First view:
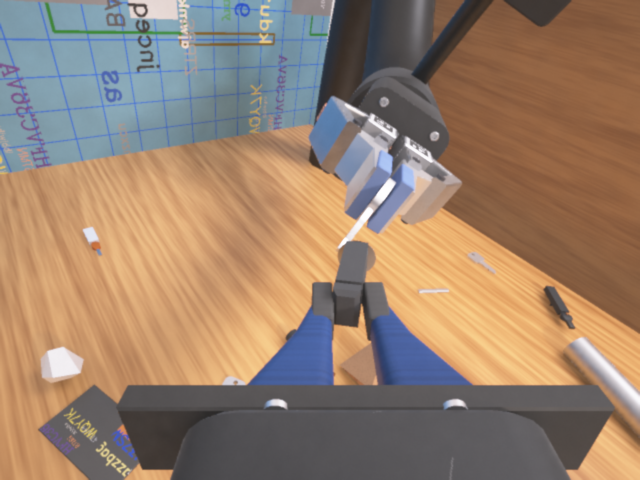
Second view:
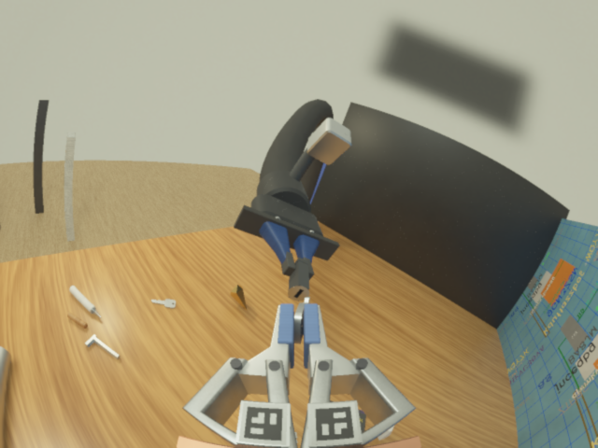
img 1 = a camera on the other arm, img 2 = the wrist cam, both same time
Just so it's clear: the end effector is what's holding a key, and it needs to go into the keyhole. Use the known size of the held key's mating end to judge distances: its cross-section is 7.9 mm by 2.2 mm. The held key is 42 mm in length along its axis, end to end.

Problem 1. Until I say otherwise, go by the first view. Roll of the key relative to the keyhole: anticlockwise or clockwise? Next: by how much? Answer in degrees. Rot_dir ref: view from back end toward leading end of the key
30° anticlockwise
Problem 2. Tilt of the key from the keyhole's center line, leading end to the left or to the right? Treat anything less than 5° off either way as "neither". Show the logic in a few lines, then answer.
Leading end at (339, 251)
30 mm back along its center line: (373, 205)
If it were straight, that would be at (349, 216)
The difference has a component of 20.3 px to the right
At about 2.35 px/mm, that's 20.3 / 2.35 = 8.6 mm
Its back end leans asin(8.6 / 30) = 17° that way, so its leading end points to the left
Answer: left
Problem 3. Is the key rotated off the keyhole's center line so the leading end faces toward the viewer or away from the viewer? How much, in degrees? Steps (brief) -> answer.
Leading end at (339, 251)
30 mm back along its center line: (373, 205)
If it were straight, that would be at (349, 216)
The difference has a component of 19.1 px toward the viewer
At about 2.13 px/mm, that's 19.1 / 2.13 = 9.0 mm
Its back end leans asin(9.0 / 30) = 17° that way, so its leading end points away from the viewer
Answer: 17° away
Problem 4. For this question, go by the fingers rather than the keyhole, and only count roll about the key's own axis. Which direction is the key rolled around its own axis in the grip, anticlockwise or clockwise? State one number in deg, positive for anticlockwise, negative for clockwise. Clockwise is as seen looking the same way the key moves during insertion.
-2
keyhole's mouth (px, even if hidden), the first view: (356, 257)
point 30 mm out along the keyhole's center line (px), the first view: (364, 221)
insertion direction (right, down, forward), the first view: [-0.19, 0.48, -0.86]
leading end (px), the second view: (308, 298)
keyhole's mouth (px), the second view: (298, 293)
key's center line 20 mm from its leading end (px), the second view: (303, 312)
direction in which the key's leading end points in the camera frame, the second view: [0.17, -0.10, 0.98]
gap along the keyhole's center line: 1.8 mm
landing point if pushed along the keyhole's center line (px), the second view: (308, 296)
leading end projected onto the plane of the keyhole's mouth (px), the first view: (338, 253)
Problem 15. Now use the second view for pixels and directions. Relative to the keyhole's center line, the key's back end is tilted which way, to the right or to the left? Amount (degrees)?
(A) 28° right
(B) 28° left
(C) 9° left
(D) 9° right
C
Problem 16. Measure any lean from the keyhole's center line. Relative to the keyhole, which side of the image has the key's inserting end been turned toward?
Right
